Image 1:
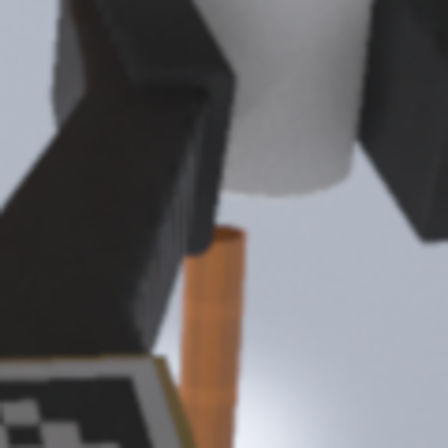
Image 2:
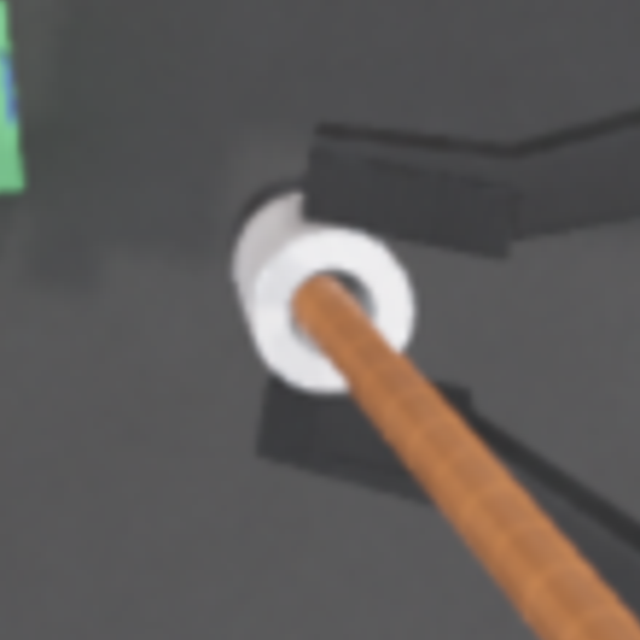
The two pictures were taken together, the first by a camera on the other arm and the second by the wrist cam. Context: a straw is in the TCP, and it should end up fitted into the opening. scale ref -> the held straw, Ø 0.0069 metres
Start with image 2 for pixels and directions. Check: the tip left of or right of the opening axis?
left

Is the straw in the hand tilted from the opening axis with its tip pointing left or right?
left

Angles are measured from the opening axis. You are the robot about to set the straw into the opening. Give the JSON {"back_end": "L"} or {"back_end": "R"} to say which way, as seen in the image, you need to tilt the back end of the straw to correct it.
{"back_end": "L"}

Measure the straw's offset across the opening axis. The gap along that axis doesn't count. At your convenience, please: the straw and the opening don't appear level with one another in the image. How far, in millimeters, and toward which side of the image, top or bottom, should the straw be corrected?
Toward the bottom, 3.0 mm

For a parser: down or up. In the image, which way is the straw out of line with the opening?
up

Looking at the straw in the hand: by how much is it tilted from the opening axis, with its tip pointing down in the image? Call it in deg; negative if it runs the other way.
-2.9

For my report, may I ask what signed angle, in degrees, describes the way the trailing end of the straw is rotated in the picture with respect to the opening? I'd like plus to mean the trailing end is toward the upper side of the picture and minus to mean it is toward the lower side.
-2.9°
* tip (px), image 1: x=215, y=233
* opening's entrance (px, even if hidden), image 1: x=255, y=162
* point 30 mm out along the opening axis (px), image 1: x=224, y=412
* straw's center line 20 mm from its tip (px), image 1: x=207, y=403
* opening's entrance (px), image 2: x=332, y=312
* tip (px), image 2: x=318, y=304
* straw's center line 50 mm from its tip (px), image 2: x=422, y=429
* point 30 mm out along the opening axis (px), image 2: x=360, y=368
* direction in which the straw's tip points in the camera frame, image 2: [-0.12, -0.33, 0.93]
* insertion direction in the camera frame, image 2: [-0.01, -0.29, 0.96]
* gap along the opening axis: 9.4 mm
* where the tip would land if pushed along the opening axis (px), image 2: x=311, y=288
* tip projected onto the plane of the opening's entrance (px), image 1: x=224, y=151

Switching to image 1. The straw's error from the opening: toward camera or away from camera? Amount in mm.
Away from camera, 2.2 mm.

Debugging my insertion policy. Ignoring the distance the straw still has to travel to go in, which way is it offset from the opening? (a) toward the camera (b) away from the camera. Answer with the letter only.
b
